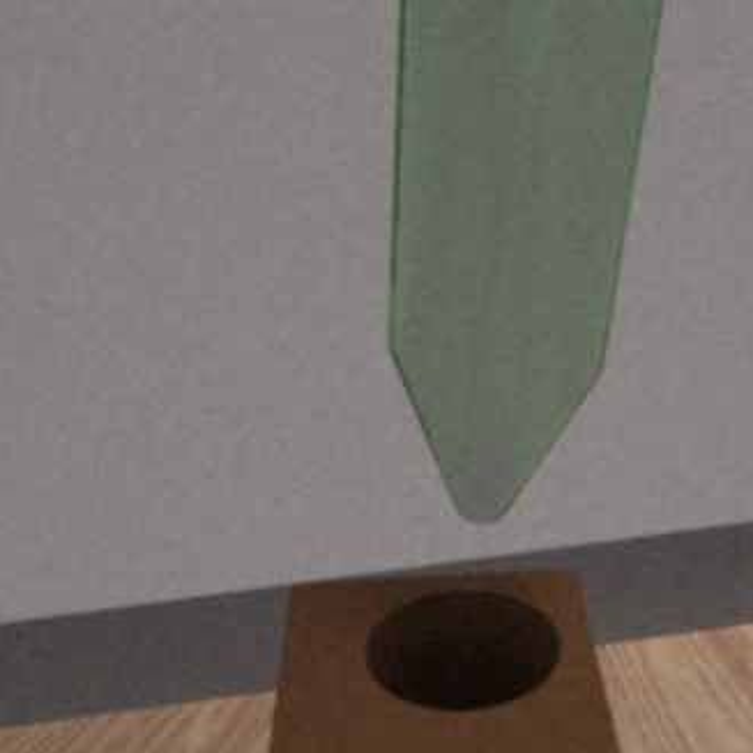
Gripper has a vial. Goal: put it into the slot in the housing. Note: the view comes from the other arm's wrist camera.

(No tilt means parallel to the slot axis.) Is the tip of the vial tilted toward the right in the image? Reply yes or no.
no
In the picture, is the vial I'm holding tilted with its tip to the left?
Yes
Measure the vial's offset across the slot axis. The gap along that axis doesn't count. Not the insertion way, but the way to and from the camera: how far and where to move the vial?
4.4 mm closer to the camera
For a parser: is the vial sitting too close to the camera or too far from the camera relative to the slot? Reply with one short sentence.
It is too far from the camera.
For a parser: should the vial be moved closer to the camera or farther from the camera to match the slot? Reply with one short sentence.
It should be moved closer to the camera.
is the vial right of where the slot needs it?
yes
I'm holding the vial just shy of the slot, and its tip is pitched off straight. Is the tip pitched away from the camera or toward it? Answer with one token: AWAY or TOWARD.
AWAY
